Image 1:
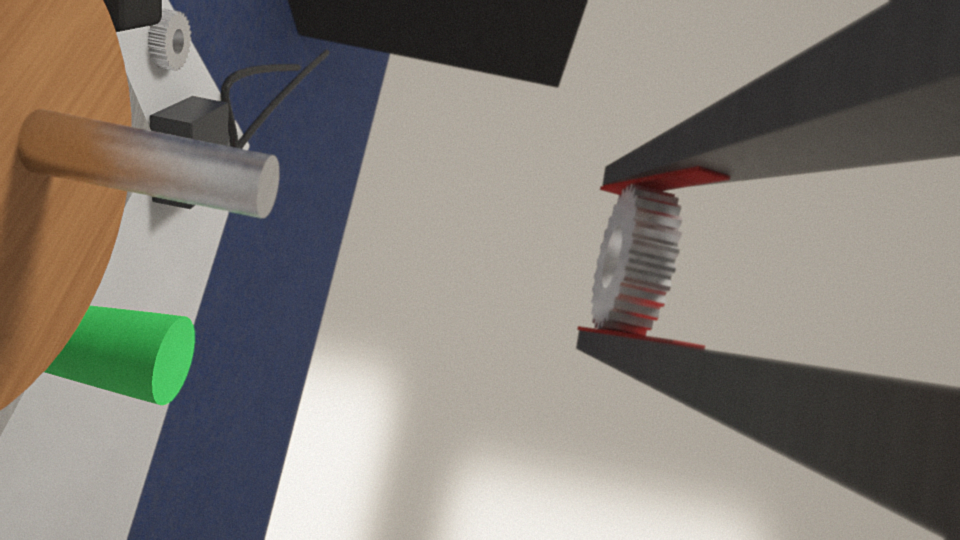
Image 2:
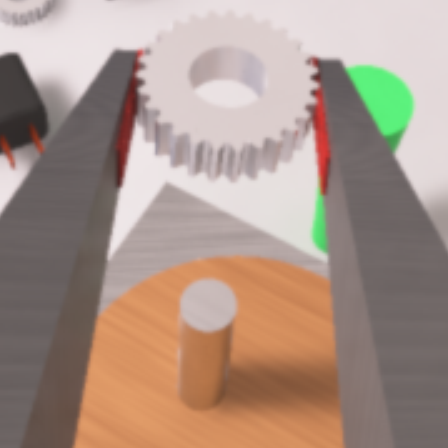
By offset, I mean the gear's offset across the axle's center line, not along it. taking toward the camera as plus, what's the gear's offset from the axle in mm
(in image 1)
-1 mm

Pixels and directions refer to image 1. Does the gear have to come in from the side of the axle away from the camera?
Yes

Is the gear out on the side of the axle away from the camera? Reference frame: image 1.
Yes
